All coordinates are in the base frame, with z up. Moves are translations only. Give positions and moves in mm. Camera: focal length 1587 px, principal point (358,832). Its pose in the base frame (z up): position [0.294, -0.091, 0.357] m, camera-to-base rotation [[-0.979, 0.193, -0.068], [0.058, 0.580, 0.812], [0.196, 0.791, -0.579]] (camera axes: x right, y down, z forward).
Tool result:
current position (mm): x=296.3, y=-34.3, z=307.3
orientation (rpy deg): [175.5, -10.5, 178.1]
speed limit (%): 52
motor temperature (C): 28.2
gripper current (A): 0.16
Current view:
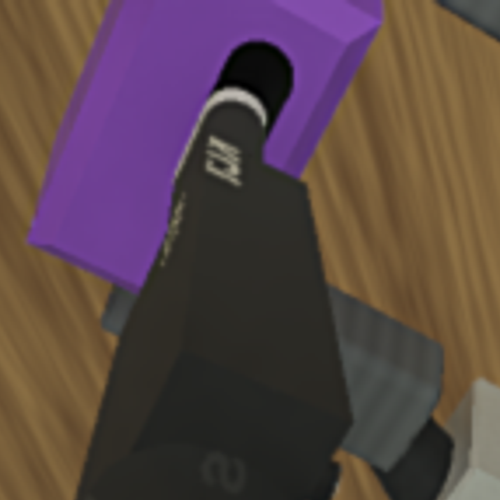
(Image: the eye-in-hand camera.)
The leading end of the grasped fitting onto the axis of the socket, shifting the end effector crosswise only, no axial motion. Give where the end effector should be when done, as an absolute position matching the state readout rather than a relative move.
x=294.6, y=-35.9, z=307.5
